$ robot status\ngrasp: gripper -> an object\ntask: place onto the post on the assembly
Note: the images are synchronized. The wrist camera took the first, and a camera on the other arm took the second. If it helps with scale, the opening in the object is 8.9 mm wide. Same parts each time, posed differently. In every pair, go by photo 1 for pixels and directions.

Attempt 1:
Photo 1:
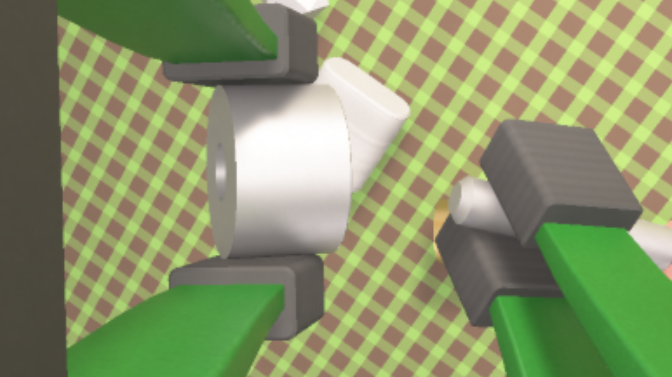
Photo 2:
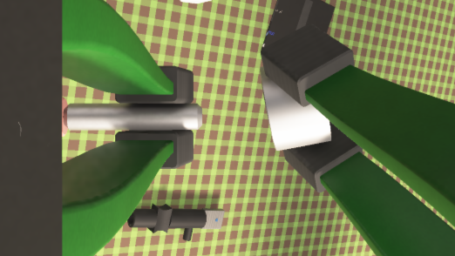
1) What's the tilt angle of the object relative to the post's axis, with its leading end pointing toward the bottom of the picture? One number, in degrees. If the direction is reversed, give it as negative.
-15
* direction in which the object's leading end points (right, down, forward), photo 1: [0.95, -0.03, 0.32]

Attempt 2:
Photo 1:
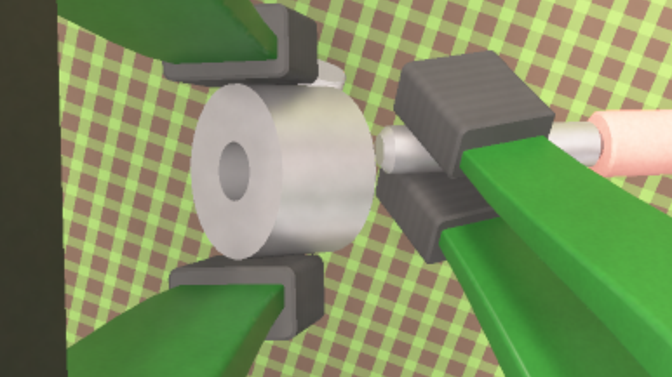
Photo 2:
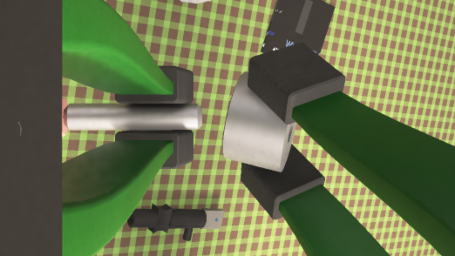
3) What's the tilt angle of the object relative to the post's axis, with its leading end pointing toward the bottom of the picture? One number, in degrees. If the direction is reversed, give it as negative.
0
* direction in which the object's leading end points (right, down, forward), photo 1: [0.77, -0.01, 0.63]

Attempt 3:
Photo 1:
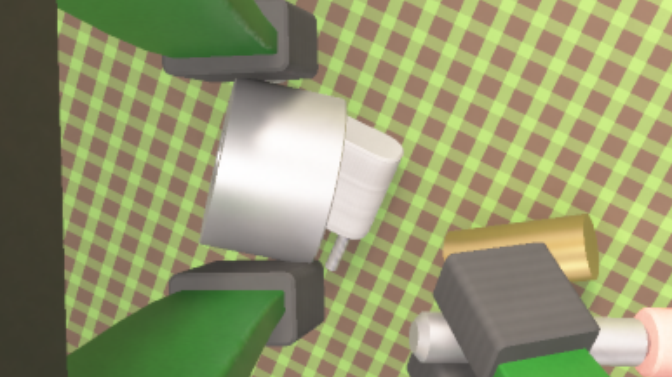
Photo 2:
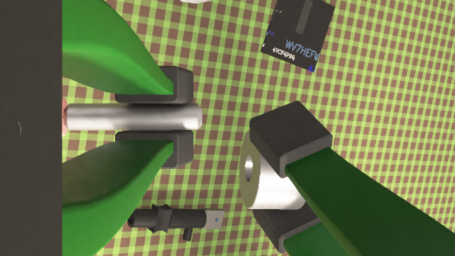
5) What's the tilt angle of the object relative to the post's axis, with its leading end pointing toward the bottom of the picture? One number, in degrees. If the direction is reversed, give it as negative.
9
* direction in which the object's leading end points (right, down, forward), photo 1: [0.96, 0.21, 0.18]
